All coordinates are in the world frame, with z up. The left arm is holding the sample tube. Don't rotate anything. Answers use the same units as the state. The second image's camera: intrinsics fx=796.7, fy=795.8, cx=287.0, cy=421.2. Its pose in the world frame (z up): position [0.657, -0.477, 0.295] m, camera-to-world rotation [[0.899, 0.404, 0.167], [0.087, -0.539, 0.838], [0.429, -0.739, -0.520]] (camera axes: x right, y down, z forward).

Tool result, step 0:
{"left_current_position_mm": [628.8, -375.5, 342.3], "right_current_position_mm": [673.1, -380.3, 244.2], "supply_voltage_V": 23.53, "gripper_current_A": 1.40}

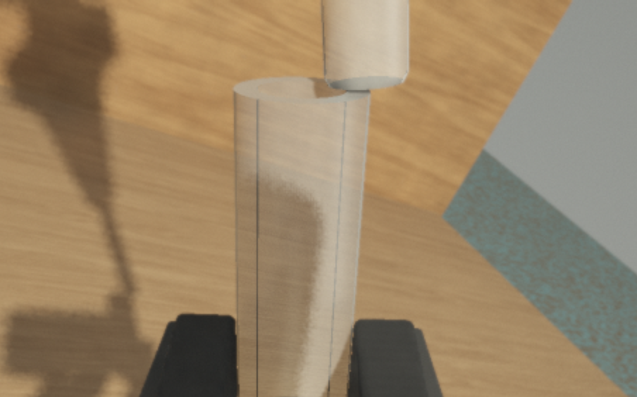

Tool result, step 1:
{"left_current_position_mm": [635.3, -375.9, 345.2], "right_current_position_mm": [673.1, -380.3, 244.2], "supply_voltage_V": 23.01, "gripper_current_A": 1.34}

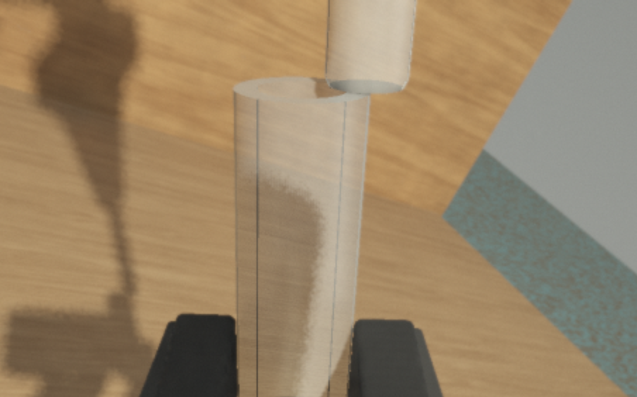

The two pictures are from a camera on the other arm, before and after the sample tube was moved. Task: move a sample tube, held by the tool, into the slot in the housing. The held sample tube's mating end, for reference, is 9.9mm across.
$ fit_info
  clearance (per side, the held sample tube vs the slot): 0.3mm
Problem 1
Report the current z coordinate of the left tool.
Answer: 345.2

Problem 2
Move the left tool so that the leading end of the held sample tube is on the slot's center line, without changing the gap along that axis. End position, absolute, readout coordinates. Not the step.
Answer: [628.5, -378.5, 342.2]

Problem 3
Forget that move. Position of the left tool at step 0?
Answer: [628.8, -375.5, 342.3]

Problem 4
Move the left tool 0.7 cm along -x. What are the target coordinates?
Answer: [628.3, -375.9, 345.2]

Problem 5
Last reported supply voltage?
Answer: 23.01 V
